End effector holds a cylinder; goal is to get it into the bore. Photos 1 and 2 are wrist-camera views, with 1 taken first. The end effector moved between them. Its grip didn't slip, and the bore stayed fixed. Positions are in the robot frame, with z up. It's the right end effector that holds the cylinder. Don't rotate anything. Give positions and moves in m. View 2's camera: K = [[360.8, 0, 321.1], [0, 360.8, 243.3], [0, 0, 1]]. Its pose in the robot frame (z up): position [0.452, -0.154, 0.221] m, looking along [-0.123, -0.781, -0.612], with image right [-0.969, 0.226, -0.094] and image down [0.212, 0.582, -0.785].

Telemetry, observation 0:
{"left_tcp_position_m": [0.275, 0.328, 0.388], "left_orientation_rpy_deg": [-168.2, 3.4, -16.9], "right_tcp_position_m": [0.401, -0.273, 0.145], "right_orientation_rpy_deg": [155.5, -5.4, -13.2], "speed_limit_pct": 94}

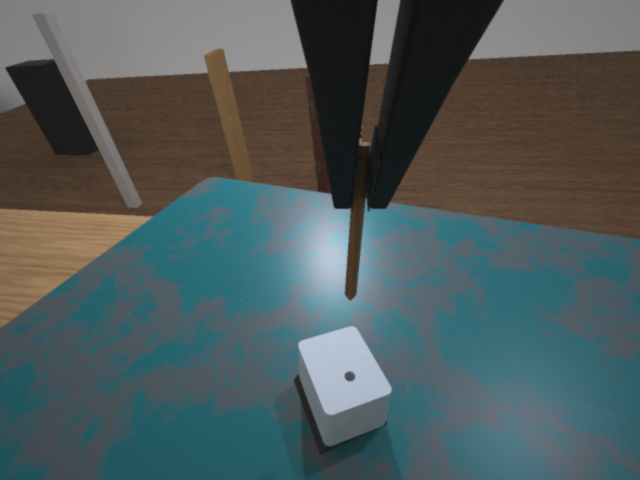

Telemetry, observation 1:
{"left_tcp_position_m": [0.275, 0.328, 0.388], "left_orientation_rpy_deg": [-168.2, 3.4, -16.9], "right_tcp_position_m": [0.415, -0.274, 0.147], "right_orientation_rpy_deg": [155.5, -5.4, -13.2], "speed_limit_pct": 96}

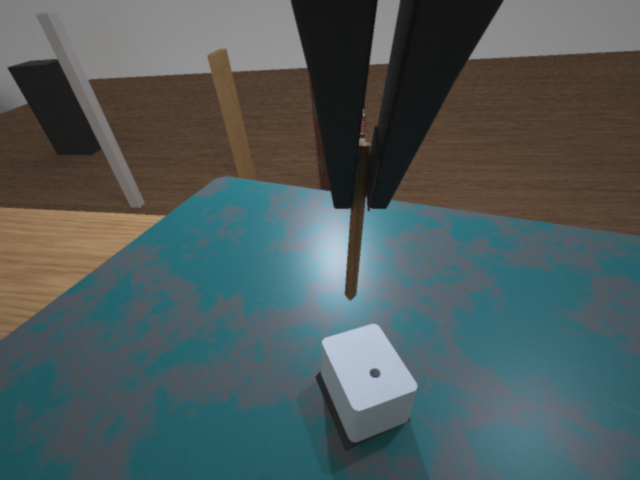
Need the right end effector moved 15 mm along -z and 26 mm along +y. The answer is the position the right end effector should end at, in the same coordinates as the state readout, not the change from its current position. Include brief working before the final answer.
Now at [0.415, -0.274, 0.147]
Move by [0.000, 0.026, -0.015]
x: 0.415 + 0.000 = 0.415
y: -0.274 + 0.026 = -0.248
z: 0.147 - 0.015 = 0.132
Answer: [0.415, -0.248, 0.132]
